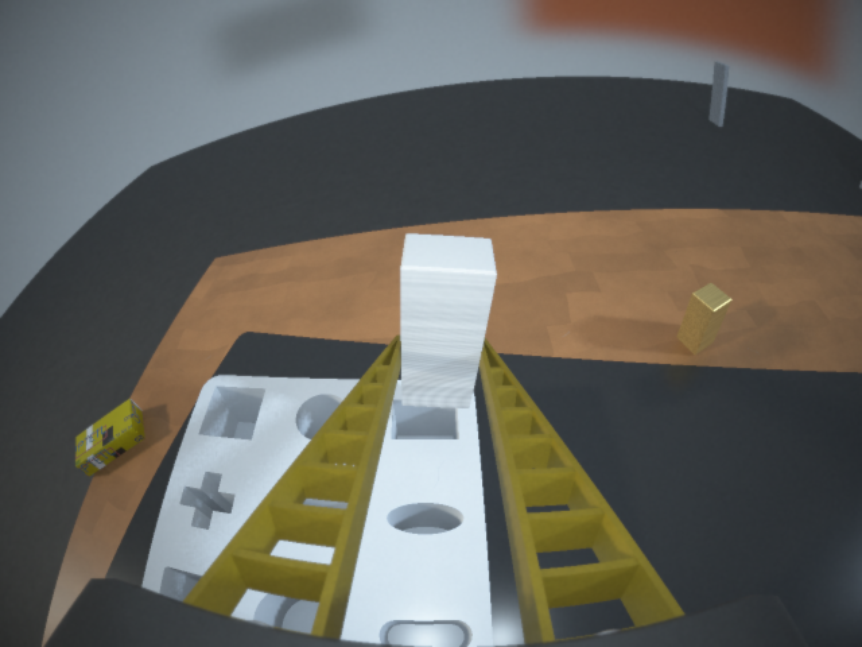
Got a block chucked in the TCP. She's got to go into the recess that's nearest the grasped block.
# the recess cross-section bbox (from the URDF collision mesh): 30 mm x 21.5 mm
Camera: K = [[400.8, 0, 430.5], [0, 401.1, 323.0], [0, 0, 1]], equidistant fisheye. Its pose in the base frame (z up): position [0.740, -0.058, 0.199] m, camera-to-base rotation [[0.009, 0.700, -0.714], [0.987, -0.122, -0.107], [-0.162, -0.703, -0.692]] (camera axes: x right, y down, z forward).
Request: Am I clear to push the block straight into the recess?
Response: Not yet. Tilt the block's rear end 2° to the left, pivoting on its tip. Turn it 2° anticlockwise, as seen from its rear end. Shift the block 4.6 mm to the left and 2.2 mm toward the viewer. Then push it straight in.
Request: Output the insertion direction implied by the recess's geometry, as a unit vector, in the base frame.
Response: [0.00, -0.17, -0.99]
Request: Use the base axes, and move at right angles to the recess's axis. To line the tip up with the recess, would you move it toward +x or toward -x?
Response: +x
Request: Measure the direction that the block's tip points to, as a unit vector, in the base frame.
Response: [0.00, -0.21, -0.98]
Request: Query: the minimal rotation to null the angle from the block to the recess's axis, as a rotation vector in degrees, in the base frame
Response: [2, 0, 0]
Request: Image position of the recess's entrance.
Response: (425, 418)
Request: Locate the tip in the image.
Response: (436, 389)
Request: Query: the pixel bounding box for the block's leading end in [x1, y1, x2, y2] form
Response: [403, 371, 467, 408]
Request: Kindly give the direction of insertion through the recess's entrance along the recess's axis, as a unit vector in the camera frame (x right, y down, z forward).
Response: [-0.01, 0.71, 0.70]
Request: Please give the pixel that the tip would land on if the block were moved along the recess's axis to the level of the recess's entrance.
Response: (435, 414)
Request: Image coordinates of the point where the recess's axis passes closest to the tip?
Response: (425, 393)
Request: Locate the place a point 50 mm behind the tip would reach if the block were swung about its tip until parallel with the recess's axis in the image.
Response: (439, 298)
